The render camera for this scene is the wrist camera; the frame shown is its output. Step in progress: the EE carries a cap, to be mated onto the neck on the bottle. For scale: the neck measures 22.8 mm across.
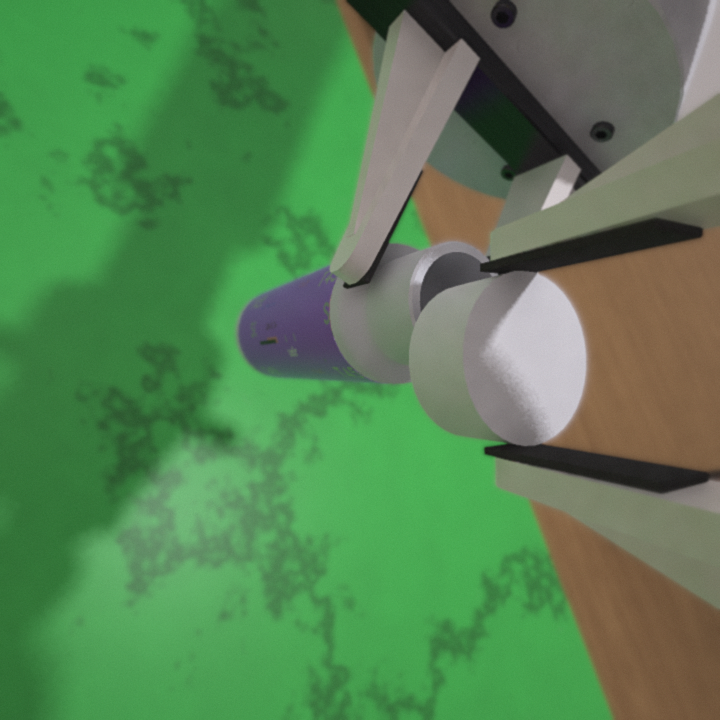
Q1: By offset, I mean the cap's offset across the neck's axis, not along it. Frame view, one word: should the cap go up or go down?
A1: up

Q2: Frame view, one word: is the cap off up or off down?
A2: down

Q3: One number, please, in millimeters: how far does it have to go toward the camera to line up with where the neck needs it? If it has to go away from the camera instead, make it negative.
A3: -1.6 mm

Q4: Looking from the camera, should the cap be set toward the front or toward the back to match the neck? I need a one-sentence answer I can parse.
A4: It should be set toward the back.

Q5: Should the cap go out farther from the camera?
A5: Yes

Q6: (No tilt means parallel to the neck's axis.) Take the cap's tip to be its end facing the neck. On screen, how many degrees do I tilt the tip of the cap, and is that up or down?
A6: 2°, up

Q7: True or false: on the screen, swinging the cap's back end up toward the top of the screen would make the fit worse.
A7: True
